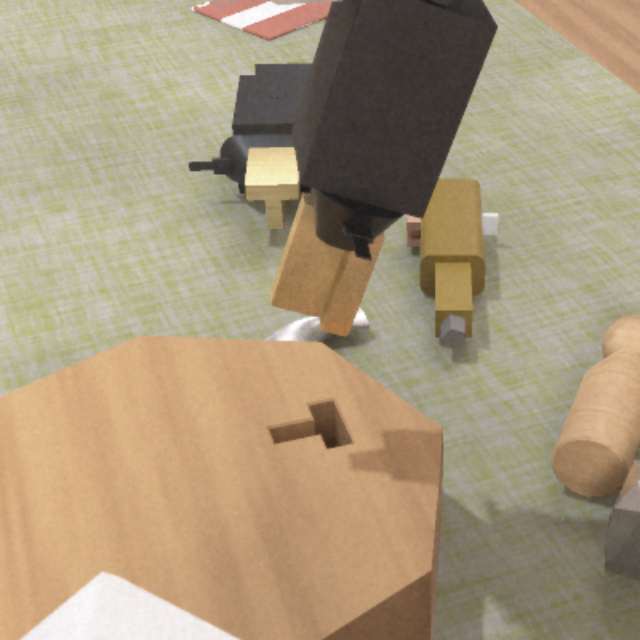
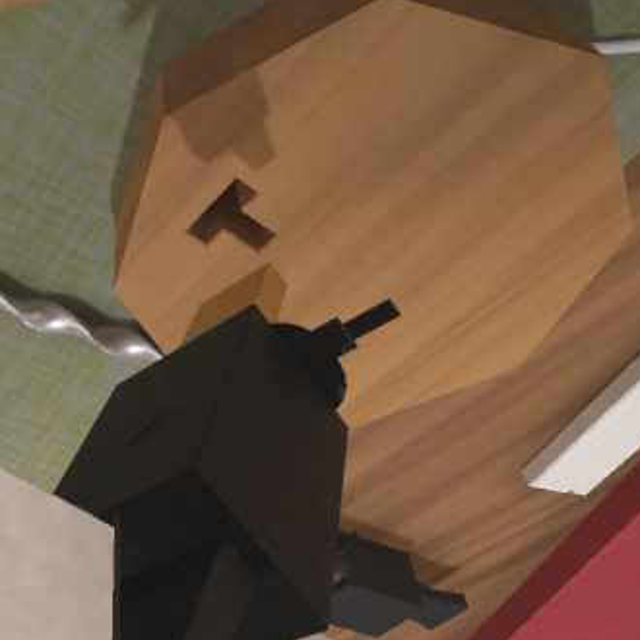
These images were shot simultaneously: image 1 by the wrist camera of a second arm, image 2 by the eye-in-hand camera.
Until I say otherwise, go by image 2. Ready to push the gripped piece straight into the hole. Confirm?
Not yet. Tilt the gripped piece's back end 13 degrees to the right and 17 degrees away from the viewer, pivoting on its tip. Twist it 11 degrees anticlockwise, as seen from its back end. Move the gripped piece 0.8 mm to the left and 2.1 mm away from the viewer. Then guide it straight in.
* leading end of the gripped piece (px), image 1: (307, 309)
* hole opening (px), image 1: (307, 427)
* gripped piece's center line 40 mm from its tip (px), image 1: (387, 81)
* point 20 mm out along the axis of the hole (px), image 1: (300, 334)
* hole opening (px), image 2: (239, 225)
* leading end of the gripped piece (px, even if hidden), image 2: (260, 315)
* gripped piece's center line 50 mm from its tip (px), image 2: (179, 550)
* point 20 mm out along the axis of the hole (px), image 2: (252, 299)
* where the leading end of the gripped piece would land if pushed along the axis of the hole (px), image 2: (242, 214)
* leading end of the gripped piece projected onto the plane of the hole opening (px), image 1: (316, 432)

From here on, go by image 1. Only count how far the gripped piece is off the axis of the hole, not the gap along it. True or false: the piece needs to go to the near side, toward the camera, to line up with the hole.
False

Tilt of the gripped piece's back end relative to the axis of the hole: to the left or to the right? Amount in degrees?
right, 21 degrees

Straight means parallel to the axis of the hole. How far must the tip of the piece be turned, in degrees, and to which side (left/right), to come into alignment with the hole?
21 degrees, right
